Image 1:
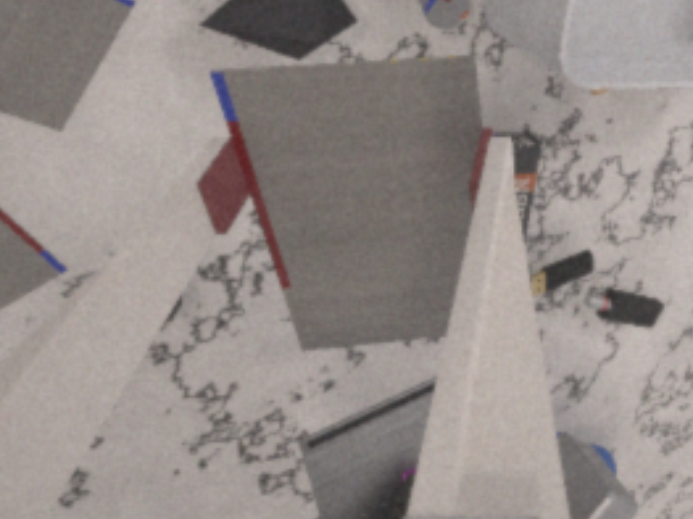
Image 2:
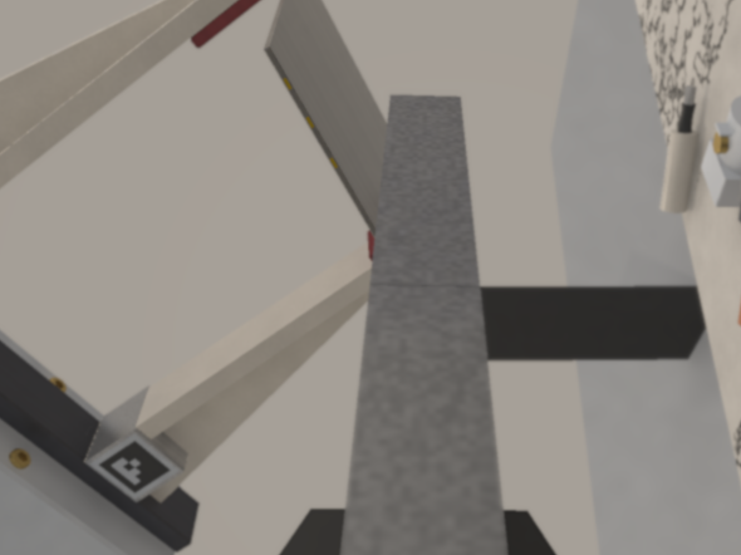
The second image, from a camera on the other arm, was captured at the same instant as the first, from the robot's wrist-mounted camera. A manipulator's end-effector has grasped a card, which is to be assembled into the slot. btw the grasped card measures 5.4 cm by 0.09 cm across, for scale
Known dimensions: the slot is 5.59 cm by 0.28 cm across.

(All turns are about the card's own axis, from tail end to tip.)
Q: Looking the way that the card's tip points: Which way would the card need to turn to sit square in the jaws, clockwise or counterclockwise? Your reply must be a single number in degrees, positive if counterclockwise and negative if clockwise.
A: -8

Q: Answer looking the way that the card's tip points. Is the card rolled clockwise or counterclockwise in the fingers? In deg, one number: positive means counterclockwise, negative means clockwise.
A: 8

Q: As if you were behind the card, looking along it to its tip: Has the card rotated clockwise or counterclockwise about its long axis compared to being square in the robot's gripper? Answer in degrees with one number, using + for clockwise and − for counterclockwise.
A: -8
